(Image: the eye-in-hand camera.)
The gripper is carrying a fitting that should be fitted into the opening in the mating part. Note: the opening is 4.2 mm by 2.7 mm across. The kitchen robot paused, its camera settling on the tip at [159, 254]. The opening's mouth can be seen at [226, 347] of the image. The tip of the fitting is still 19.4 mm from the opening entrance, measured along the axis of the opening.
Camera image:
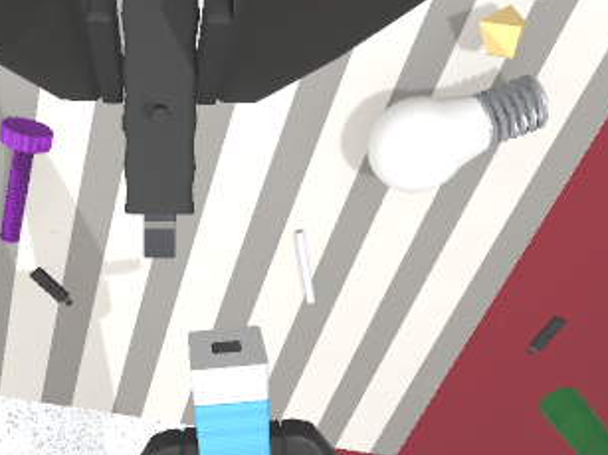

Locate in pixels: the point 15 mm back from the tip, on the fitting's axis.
[160, 124]
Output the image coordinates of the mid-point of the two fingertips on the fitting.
[159, 85]
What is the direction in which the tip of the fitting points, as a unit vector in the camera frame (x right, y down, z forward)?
[-0.02, 0.92, 0.39]
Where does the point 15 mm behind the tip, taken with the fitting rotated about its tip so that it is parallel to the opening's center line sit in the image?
[143, 129]
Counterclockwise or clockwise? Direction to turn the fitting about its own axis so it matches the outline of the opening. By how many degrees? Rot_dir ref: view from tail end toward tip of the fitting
Unclear from this view: somewhere between 10° clockwise and 20° counterclockwise. A closer look or another angle would help.
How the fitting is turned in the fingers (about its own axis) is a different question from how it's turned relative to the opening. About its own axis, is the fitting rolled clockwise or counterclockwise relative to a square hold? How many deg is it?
Hard to tell from this view: probably between 24° clockwise and 5° counterclockwise. A closer look or another angle would help.
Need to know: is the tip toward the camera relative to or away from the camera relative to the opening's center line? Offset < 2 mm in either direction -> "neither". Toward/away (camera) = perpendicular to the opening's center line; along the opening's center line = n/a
Toward
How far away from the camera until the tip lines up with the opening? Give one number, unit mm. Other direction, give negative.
6.6
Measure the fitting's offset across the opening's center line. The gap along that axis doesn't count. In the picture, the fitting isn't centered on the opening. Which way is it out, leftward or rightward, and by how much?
Leftward, 7.5 mm
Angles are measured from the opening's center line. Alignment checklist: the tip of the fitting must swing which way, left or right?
right
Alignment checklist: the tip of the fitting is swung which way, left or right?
left
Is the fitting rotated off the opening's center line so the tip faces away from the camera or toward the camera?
Toward
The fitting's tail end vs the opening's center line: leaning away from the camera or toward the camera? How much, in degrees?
9° away
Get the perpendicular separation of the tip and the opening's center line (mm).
10.0
